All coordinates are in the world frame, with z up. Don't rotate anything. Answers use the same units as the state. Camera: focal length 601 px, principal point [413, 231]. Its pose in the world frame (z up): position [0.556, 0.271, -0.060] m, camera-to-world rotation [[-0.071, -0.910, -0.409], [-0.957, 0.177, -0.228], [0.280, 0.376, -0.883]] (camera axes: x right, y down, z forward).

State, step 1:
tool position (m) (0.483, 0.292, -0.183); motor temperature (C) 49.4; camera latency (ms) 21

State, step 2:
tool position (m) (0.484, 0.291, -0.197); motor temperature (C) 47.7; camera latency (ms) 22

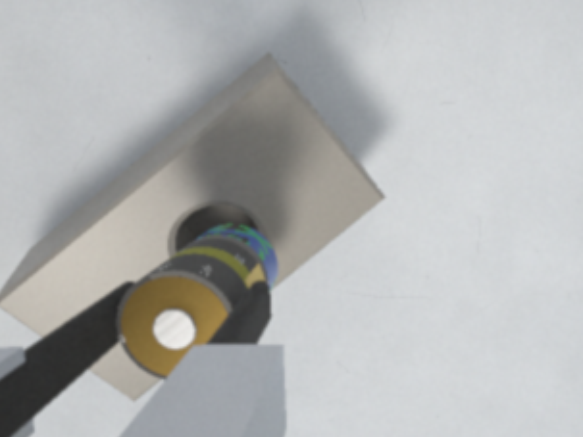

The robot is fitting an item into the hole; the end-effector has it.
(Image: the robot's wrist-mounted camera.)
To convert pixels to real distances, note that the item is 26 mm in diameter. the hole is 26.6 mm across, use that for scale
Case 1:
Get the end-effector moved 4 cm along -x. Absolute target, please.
(0.444, 0.291, -0.197)
